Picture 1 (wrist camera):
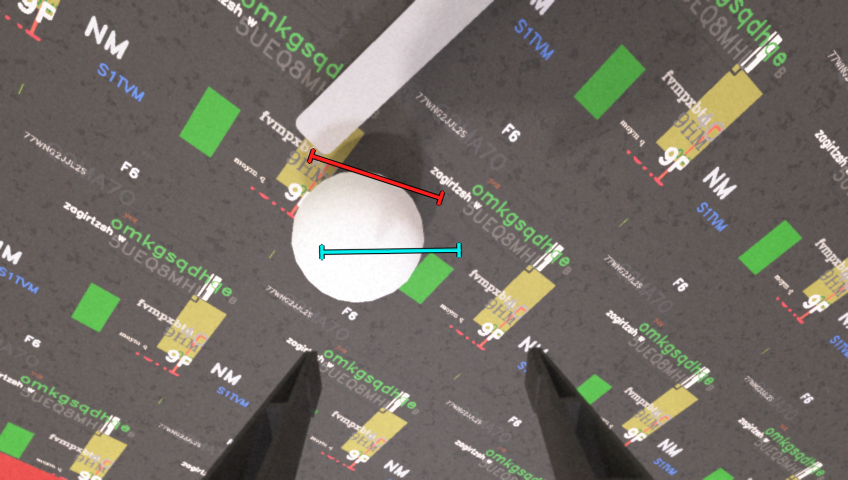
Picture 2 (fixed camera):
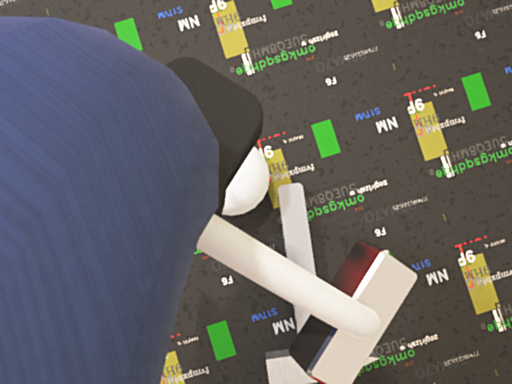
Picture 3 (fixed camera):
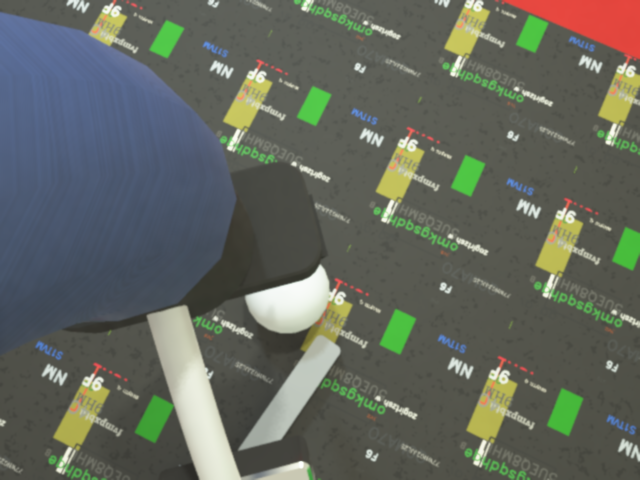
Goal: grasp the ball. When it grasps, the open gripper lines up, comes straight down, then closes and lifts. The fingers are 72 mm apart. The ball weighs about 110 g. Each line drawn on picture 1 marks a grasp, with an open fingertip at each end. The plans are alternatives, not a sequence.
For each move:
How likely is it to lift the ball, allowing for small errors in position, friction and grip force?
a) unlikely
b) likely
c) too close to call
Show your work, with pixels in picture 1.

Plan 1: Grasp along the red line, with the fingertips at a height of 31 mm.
Open fingertips: [311, 155] and [440, 198]
Way in: clear.
The fingers overlap it by 28 mm from their tips.
They meet a corner or a slope.
That's too steep for friction to hold.
Answer: a

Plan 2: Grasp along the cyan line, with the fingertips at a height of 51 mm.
Open fingertips: [321, 252] and [459, 250]
Way in: a finger hits the ball at [314, 260].
Answer: a
